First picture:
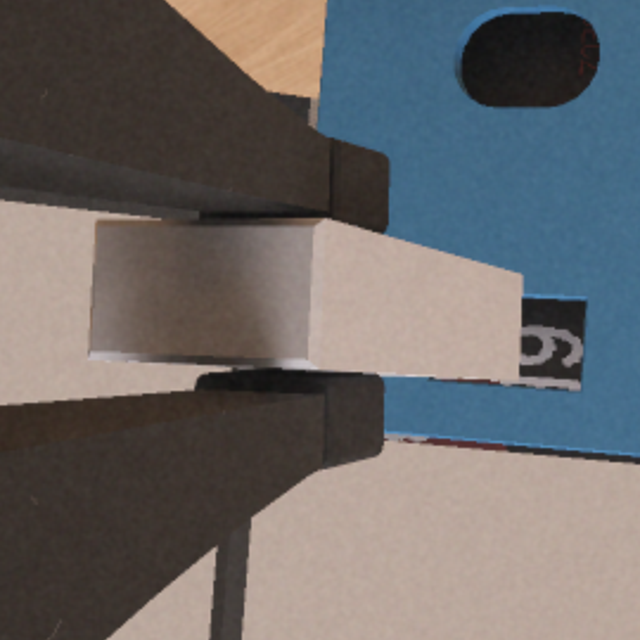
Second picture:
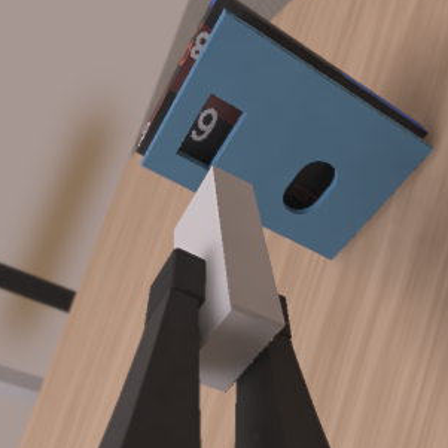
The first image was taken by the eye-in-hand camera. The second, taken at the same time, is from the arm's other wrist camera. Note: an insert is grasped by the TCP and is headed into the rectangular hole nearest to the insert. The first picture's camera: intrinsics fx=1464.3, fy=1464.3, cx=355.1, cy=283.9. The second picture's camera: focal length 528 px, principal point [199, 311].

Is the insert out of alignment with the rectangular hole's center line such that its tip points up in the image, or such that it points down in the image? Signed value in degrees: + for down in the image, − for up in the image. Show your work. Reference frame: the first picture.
Tip at [433, 325]
50 mm back along its center line: [252, 298]
If it were straight, that would be at [256, 292]
The difference has a component of 7.2 px down in the image
At about 10.44 px/mm, that's 7.2 / 10.44 = 0.7 mm
Its rear end leans asin(0.7 / 50) = 1° that way, so its tip points up in the image
Answer: -1
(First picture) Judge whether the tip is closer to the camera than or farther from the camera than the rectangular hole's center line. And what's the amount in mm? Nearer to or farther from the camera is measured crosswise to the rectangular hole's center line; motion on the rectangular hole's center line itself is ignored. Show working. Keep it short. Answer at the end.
The first picture: tip at [433, 325], rectangular hole at [505, 339]
The second picture: tip at [211, 206], rectangular hole at [210, 134]
Let g be the gap along the axis, d the offset away from the first picture's camera, and s the offset downward in the first picture
s ≈ -0.1 mm
In the first picture it looks 9.3 mm out along the axis: 0.3 g + 0.96 d = 9.3
In the second picture it looks 20.2 mm out along the axis: 0.41 g - 0.64 d - 0.66 s = 20.2
Solving: g = 43.2 mm, d = -3.8 mm
Answer: closer, 3.8 mm
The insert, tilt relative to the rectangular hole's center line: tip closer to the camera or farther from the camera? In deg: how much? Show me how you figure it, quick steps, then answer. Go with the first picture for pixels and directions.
Tip at [433, 325]
50 mm back along its center line: [252, 298]
If it were straight, that would be at [256, 292]
The difference has a component of 3.4 px farther from the camera
At about 9.31 px/mm, that's 3.4 / 9.31 = 0.4 mm
Its rear end leans asin(0.4 / 50) = 0° that way
Answer: 0°
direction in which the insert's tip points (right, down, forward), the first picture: [0.40, 0.08, 0.92]
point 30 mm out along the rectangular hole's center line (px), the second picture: [216, 174]
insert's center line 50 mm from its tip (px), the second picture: [224, 320]
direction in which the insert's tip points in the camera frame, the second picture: [-0.04, -0.66, 0.75]
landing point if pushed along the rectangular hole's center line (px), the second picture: [204, 142]
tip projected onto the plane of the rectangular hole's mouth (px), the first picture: [528, 343]
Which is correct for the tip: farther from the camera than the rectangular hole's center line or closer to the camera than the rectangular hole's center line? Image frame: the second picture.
farther
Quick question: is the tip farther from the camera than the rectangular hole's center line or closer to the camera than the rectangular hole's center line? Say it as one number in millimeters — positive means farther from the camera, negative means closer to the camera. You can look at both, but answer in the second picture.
2.7
